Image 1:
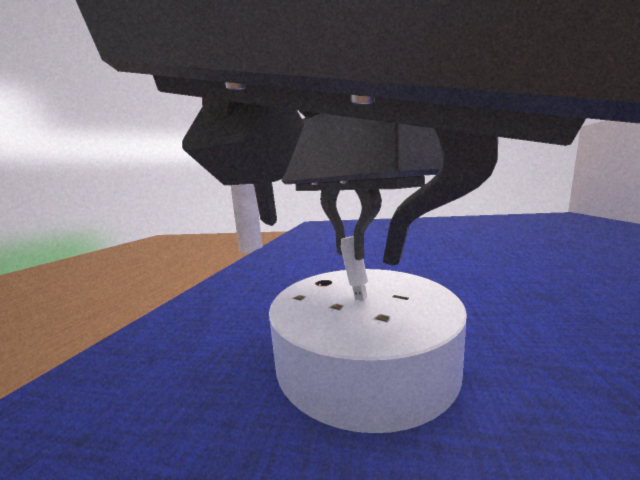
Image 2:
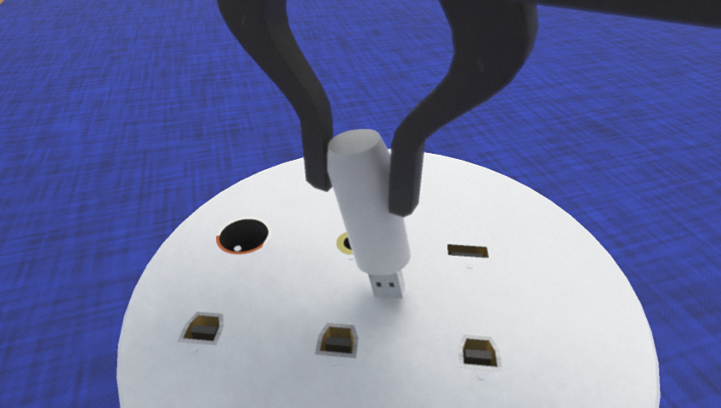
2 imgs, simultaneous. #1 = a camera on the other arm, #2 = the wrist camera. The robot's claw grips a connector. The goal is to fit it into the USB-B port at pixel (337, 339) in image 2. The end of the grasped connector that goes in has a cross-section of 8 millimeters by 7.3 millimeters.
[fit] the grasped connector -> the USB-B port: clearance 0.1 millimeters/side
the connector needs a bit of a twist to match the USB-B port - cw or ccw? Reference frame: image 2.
ccw
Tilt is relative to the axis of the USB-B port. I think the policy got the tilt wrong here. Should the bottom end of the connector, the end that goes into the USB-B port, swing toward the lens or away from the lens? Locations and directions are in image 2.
away
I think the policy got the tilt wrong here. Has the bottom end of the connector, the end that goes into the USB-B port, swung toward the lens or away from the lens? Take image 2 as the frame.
toward
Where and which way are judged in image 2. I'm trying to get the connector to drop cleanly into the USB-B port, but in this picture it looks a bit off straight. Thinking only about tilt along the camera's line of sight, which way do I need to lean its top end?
Toward the camera
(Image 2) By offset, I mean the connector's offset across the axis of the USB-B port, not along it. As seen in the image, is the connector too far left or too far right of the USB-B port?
Too far right
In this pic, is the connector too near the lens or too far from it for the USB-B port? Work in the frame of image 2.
Too far
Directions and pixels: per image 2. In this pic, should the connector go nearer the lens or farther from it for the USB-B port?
Nearer
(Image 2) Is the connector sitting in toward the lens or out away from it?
out
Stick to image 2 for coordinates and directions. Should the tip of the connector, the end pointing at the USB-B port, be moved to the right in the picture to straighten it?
No
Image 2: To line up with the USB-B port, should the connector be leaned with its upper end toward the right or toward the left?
Its upper end should be leaned toward the right.
